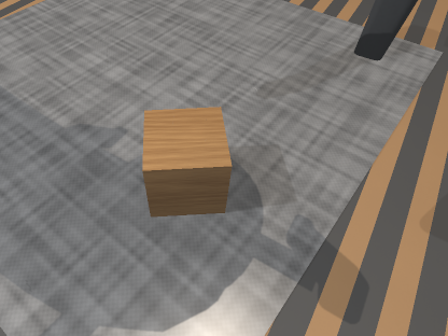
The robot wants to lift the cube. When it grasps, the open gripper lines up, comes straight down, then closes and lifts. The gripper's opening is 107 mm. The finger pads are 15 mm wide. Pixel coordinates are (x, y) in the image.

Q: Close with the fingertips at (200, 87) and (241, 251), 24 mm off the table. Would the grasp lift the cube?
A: Yes.
